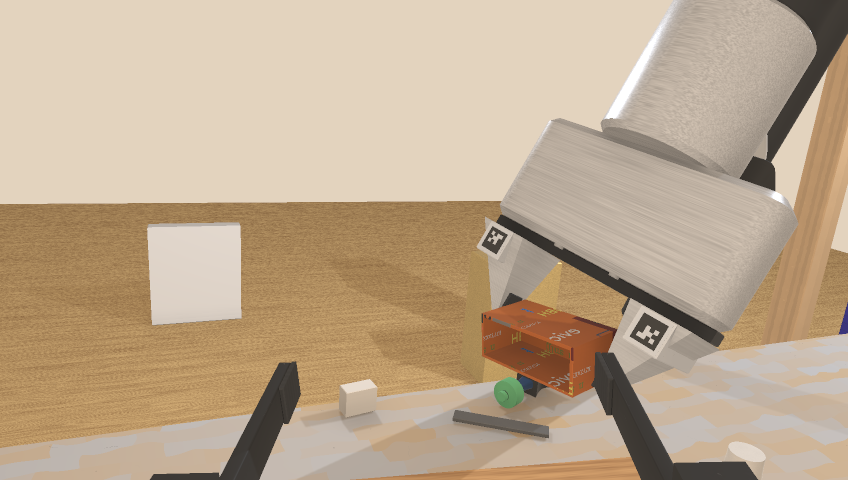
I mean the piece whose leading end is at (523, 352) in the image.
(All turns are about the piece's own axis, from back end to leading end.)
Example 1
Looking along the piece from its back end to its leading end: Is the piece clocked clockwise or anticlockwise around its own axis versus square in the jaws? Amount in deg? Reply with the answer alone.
Clockwise, 14.6°

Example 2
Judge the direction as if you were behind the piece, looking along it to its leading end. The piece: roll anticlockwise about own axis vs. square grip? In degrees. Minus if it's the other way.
-14.6
